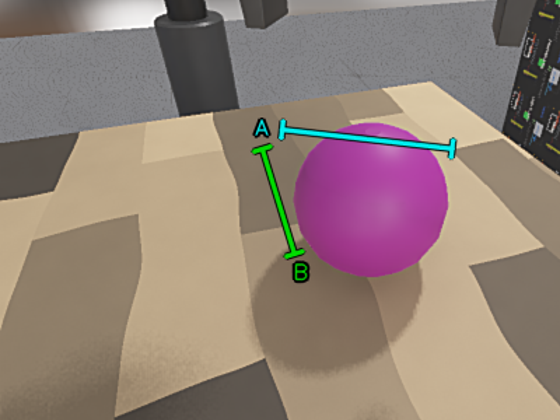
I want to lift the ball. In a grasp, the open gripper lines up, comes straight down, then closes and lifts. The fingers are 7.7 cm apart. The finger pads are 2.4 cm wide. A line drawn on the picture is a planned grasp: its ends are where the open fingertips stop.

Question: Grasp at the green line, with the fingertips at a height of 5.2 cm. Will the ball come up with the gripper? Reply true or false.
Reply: false
